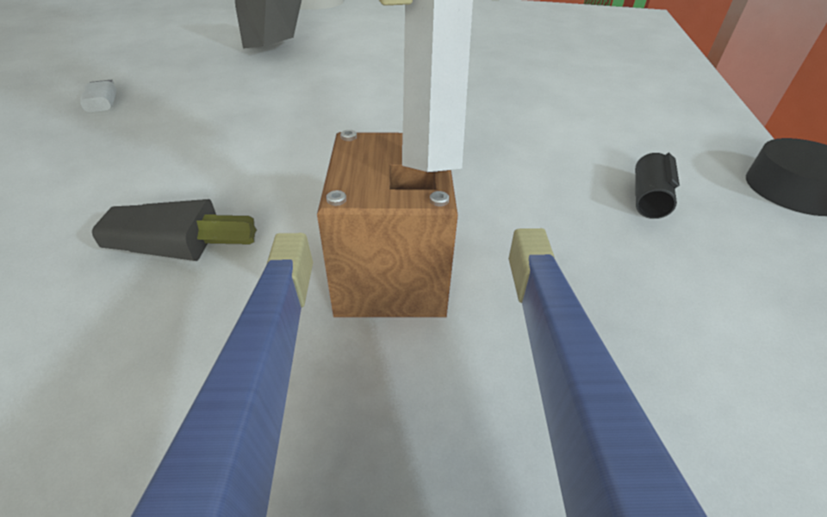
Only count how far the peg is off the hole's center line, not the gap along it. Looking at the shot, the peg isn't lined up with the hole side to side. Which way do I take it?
Left

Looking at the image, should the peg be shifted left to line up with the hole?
Yes

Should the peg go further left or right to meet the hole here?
left

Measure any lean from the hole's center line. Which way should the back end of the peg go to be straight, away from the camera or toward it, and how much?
Toward the camera, 22 degrees.

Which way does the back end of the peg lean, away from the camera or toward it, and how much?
Away from the camera, 22 degrees.
